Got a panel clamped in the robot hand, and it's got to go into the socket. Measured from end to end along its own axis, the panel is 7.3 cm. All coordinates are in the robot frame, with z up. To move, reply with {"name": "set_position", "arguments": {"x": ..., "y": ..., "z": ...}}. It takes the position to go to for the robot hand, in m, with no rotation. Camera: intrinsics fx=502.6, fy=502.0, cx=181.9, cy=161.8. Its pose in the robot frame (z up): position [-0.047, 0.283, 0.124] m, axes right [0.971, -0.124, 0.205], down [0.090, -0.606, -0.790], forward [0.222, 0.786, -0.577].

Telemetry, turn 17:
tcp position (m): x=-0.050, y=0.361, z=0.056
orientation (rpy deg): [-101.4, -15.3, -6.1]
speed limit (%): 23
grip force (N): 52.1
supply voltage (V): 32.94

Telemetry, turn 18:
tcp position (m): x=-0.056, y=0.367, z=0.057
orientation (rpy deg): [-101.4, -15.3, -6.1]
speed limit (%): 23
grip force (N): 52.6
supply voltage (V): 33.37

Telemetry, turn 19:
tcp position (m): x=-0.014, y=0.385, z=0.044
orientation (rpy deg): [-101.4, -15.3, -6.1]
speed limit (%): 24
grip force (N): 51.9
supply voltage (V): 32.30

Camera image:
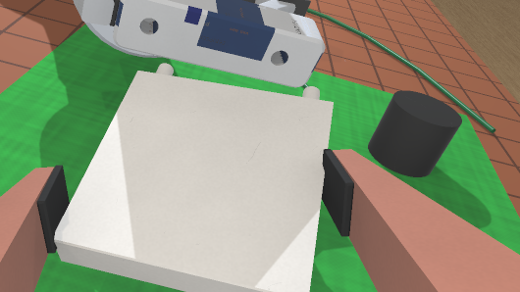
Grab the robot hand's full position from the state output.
x=-0.014, y=0.385, z=0.044
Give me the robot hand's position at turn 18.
x=-0.056, y=0.367, z=0.057
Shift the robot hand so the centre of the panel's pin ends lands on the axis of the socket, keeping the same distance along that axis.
{"name": "set_position", "arguments": {"x": -0.020, "y": 0.385, "z": 0.045}}
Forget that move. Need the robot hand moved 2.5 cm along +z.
{"name": "set_position", "arguments": {"x": -0.014, "y": 0.385, "z": 0.069}}
